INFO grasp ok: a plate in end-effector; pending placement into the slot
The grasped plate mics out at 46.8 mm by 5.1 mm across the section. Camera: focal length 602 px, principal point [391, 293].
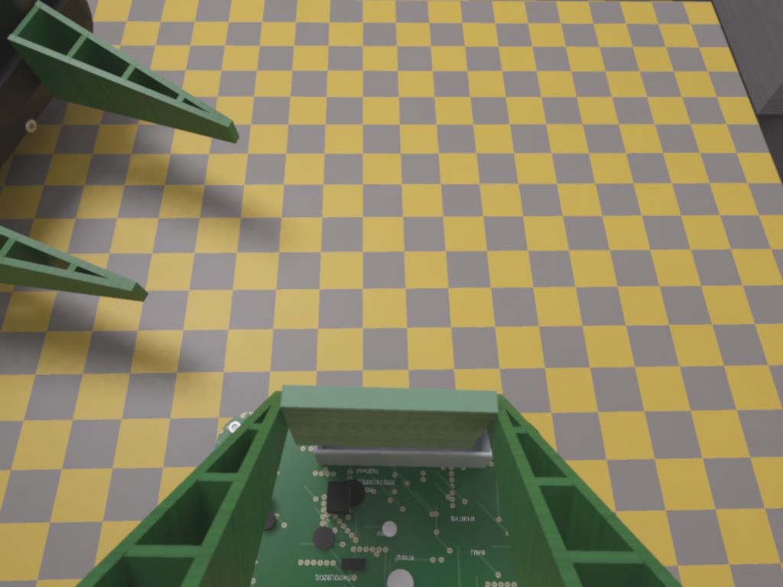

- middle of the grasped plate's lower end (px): [383, 437]
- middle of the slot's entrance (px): [404, 438]
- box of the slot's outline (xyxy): [317, 424, 490, 452]
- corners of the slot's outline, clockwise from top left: [318, 424], [489, 427], [490, 452], [317, 449]
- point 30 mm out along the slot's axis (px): [409, 408]
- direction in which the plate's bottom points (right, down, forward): [-0.05, 0.44, 0.90]
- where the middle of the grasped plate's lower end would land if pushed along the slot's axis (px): [383, 444]
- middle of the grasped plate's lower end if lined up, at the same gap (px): [405, 432]
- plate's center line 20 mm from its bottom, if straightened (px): [384, 418]

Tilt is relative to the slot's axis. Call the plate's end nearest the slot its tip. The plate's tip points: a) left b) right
a

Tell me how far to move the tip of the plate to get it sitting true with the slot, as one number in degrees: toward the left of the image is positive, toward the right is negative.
-2°

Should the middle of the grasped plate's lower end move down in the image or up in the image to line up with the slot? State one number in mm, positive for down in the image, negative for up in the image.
-1.6

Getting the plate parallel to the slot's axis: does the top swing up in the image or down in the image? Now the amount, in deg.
1° up

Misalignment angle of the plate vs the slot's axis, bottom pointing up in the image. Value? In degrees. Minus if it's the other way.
1
